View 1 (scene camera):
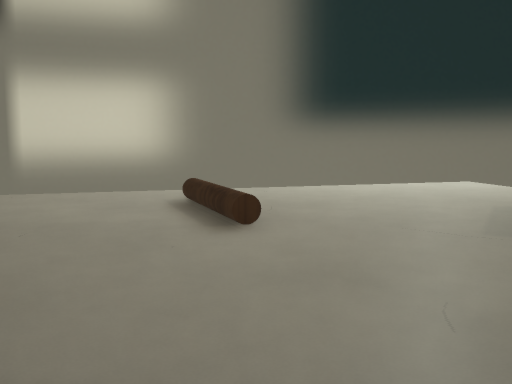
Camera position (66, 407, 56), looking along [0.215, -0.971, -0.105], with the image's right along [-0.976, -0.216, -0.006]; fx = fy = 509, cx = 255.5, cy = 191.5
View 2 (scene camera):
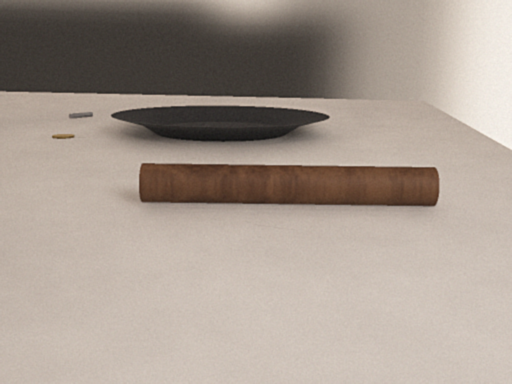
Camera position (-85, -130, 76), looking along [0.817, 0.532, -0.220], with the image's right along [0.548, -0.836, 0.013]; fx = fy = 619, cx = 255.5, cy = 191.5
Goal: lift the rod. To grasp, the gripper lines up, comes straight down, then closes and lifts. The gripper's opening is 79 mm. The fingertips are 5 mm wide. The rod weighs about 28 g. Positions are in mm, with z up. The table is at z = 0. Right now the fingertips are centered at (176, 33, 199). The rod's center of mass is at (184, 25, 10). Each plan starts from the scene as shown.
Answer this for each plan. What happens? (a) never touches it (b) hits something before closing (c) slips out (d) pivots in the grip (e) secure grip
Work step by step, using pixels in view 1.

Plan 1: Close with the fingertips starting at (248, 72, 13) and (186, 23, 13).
Open fingertips: (110, 198) and (212, 193)
Their height above the table: 13 mm
Way in: a finger hits the rod at (213, 184).
Answer: b

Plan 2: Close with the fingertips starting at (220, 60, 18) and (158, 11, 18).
Open fingertips: (153, 191) and (250, 186)
Their height above the table: 18 mm
Way in: clear.
The fingers overlap it by 2 mm from their tips.
They meet a corner or a slope.
That's too steep for friction to hold.
Answer: c

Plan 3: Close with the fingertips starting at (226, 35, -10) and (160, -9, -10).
Open fingertips: (161, 223) and (254, 217)
Their height above the table: -10 mm
Way in: a finger hits the table at (255, 205).
Answer: b

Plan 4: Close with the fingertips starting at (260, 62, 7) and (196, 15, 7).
Open fingertips: (103, 204) and (204, 198)
Their height above the table: 7 mm
Way in: a finger hits the rod at (209, 183).
Answer: b
